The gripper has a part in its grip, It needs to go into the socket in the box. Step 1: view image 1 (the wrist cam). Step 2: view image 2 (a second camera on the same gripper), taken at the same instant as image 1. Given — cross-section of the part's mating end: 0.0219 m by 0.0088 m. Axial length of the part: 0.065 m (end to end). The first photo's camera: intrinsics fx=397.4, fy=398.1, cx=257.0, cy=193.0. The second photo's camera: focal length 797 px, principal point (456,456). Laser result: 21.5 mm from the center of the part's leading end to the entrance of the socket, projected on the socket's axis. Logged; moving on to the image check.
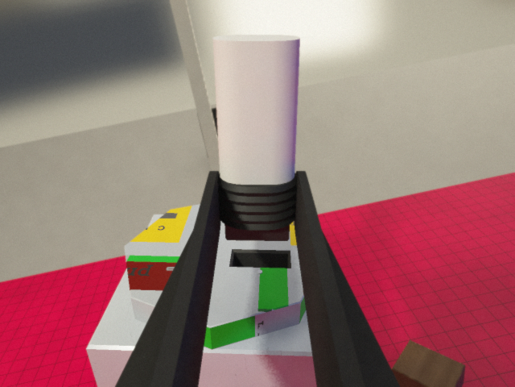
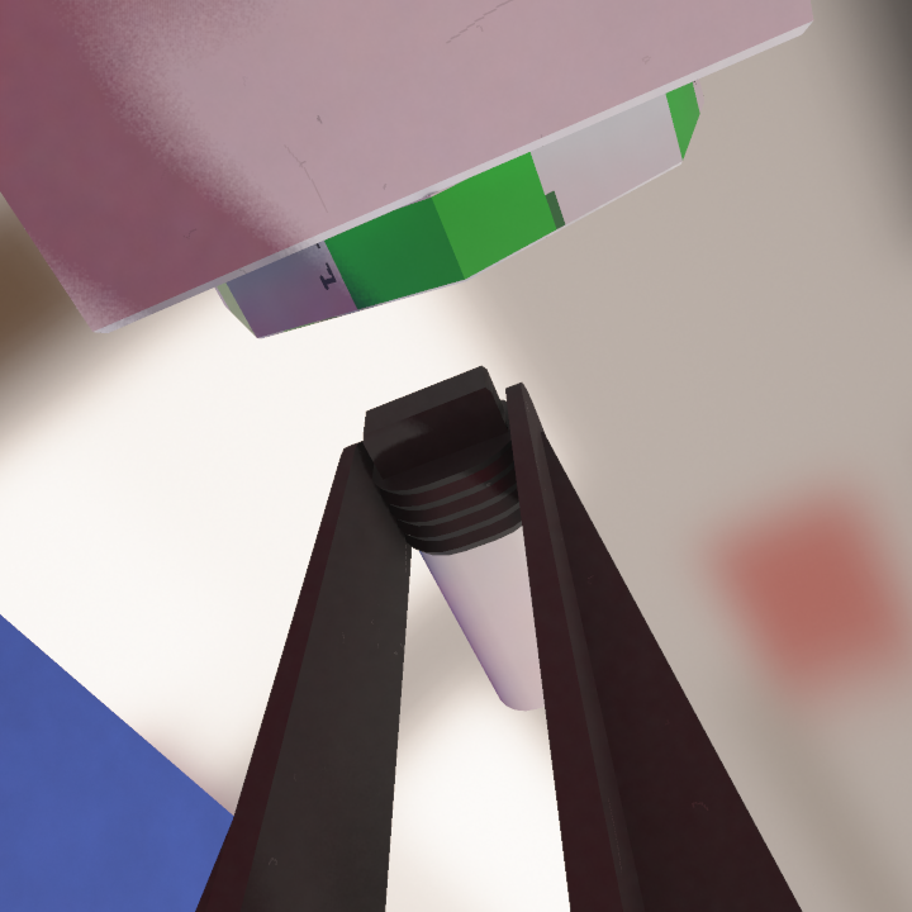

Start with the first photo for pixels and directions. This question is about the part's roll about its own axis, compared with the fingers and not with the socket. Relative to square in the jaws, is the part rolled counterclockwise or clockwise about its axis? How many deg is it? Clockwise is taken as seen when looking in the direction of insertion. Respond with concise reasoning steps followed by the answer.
Across its tip, its midline runs from (228,233) to (287,234)
Square in the fingers, that would run from (228,234) to (287,234)
So it's rolled about 2° clockwise
So: 2 degrees clockwise
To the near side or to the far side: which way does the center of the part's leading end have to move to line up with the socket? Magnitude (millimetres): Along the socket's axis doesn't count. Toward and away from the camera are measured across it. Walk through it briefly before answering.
The first photo: tip at (257,234), socket at (260,258)
The second photo: tip at (423,399), socket at (367,256)
Let g be the gap along the axis, d the offset away from the first photo's camera, and s the offset to the right in the first photo
s ≈ -1.2 mm
In the first photo it looks 8.5 mm out along the axis: 0.79 g + 0.62 d = 8.5
In the second photo it looks 23.8 mm out along the axis: 0.98 g - 0.19 d - 0.04 s = 23.8
Solving: g = 21.6 mm, d = -13.8 mm
So: 13.8 mm to the far side
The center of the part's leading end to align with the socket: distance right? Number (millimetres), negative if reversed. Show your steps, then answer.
Tip at (257,234), socket at (260,258)
Gap along the axis ≈ 21.5 mm
Pushed straight in, it lands at (257,281)
Its miss has a component of 3.0 px left
Scale that way ≈ 2.53 px/mm
Offset = 3.0 / 2.53 = 1.2 mm
So: 1.2
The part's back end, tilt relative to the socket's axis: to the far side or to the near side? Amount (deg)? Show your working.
If it were straight, the part would be seen about 55° from end-on
It's seen about 57° from end-on
Its back end leans 57 - 55 = 2° to the far side, so its tip points to the near side
So: 2 degrees to the far side
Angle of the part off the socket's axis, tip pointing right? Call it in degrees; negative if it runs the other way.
0
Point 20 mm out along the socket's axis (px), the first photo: (260,217)
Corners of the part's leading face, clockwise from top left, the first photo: (229,227), (286,228), (287,241), (227,240)
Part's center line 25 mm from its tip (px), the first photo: (257,169)
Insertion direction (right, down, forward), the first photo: [0.00, 0.88, 0.48]
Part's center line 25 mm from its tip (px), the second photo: (480,517)
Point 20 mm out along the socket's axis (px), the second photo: (416,361)
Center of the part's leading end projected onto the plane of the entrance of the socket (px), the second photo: (365,277)
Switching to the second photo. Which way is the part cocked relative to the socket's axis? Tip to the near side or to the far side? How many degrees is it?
2 degrees to the near side
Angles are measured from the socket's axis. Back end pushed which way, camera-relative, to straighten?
Toward the camera.
